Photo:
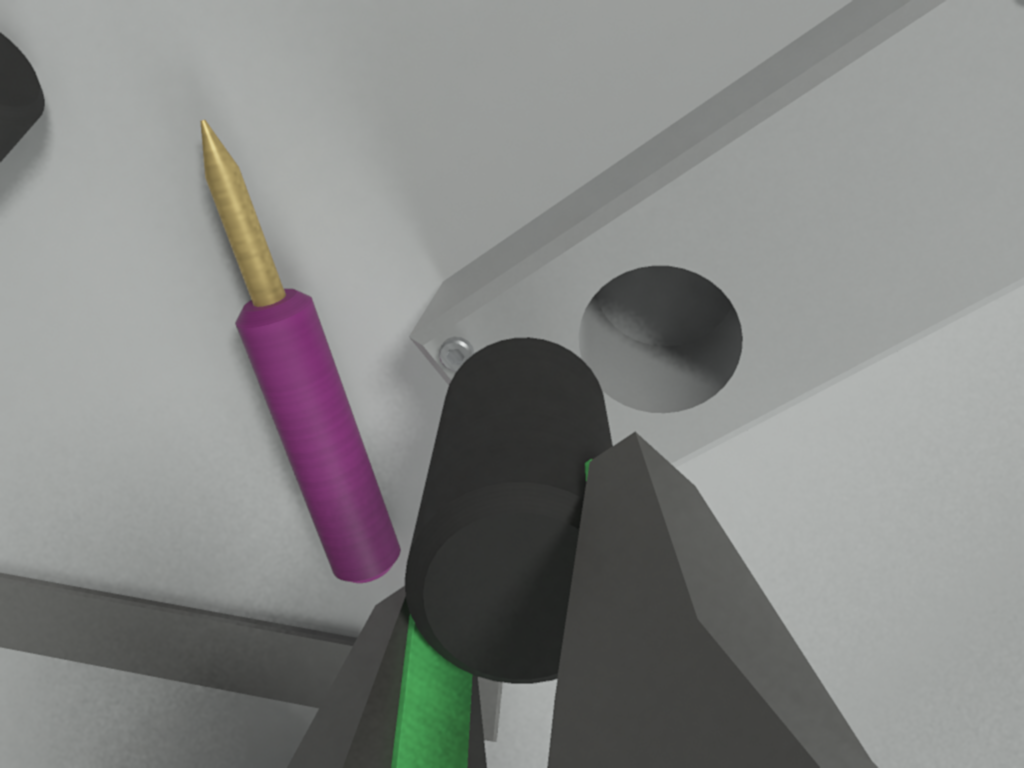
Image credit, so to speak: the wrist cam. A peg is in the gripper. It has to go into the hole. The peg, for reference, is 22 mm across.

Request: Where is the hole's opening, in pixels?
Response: [659, 341]

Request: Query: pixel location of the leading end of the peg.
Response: [524, 409]

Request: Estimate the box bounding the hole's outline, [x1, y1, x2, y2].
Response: [578, 265, 742, 412]

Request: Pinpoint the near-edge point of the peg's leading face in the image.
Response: [535, 347]

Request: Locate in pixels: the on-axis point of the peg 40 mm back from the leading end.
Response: [521, 556]

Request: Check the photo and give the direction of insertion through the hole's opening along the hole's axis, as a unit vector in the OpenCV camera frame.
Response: [0.17, -0.46, 0.87]

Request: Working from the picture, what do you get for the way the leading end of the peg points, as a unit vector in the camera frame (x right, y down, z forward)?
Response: [0.02, -0.35, 0.94]

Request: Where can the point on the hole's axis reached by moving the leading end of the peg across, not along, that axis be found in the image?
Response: [657, 368]

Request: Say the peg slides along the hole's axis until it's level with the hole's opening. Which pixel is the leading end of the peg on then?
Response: [533, 381]

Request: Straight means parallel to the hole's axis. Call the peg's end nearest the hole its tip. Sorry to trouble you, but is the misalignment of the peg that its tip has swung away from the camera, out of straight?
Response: Yes

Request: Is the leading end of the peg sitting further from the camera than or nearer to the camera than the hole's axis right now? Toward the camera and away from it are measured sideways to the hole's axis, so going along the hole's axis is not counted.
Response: Further

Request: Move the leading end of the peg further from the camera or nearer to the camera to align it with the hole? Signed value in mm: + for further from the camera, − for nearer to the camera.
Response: -10.3

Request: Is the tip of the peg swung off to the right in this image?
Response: No.

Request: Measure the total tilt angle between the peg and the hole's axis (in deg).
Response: 11.1°
